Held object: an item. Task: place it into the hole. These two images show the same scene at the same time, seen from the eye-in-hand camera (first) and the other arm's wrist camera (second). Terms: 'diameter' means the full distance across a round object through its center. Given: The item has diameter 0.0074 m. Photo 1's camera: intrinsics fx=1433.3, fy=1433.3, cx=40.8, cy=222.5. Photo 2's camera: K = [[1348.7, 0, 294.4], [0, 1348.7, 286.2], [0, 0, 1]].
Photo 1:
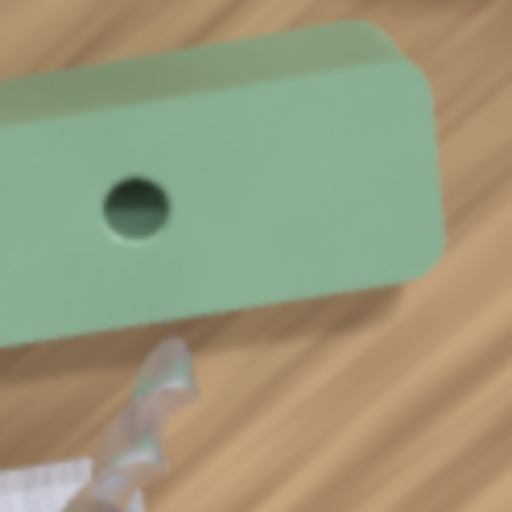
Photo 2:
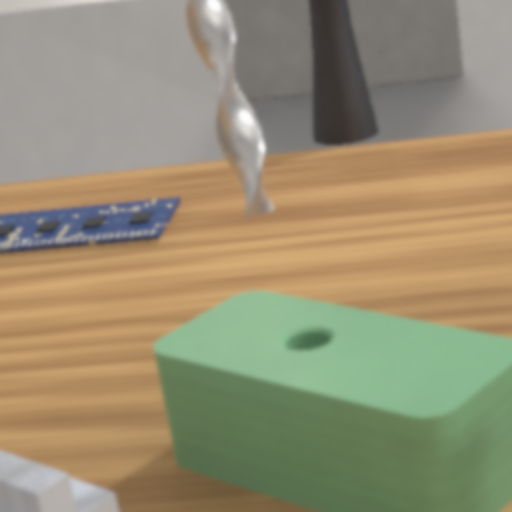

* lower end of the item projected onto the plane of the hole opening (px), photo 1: [163, 273]
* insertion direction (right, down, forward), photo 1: [0.01, -0.35, 0.94]
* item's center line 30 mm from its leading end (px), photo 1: [121, 480]
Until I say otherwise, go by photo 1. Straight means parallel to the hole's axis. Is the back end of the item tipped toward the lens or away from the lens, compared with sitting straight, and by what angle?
Toward the lens, 7°
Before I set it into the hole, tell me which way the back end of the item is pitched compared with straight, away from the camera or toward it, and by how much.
Toward the camera by 7°
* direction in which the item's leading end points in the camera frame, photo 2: [0.25, 0.96, 0.13]
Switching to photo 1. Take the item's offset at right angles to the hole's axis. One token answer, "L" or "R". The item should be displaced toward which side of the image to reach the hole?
L
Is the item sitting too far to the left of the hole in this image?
No
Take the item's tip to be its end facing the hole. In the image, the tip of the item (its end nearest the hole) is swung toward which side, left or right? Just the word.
right
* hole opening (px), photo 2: [307, 338]
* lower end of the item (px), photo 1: [179, 365]
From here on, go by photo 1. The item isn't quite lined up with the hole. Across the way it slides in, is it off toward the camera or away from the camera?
away
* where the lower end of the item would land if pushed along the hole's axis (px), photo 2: [283, 362]
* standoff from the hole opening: 27.8 mm
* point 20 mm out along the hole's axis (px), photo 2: [291, 235]
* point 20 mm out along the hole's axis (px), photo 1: [144, 269]
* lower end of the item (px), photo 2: [260, 213]
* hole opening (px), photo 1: [136, 211]
